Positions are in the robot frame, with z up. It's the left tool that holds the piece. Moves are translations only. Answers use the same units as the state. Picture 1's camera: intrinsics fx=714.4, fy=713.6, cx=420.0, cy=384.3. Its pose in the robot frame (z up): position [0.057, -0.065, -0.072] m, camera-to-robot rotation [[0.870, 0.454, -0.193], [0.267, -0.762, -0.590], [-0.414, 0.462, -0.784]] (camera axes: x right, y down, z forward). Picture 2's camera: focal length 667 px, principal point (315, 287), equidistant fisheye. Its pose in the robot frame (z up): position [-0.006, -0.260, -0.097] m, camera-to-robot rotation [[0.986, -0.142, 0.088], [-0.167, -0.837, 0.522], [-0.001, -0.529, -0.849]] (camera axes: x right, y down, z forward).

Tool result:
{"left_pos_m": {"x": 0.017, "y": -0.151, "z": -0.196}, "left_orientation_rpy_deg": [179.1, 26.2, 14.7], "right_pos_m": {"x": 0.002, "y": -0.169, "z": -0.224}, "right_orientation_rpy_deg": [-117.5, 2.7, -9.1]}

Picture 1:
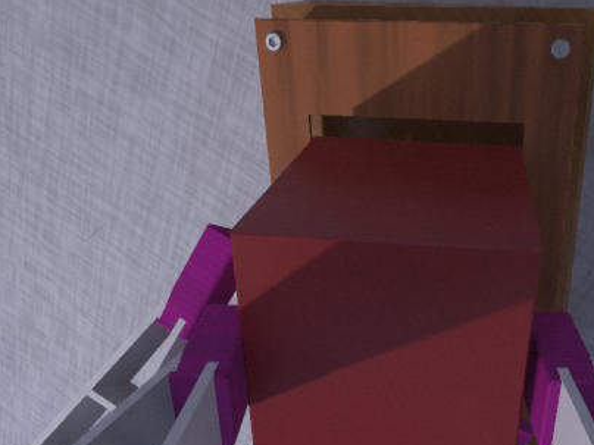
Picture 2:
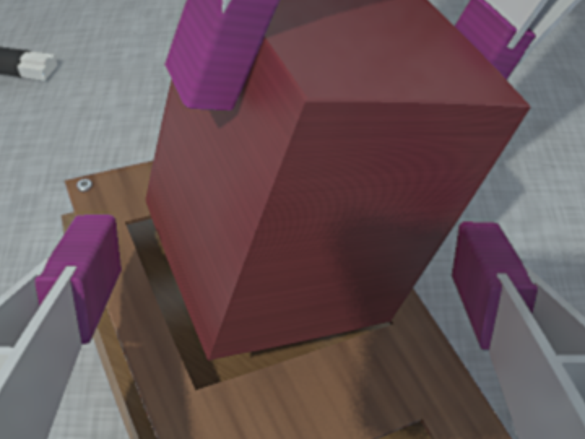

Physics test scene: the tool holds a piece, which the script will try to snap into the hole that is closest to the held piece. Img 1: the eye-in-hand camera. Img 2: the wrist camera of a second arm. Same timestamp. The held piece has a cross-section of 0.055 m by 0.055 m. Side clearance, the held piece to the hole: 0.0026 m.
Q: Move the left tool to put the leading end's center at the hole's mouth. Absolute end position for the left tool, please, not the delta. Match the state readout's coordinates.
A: {"x": 0.014, "y": -0.150, "z": -0.202}
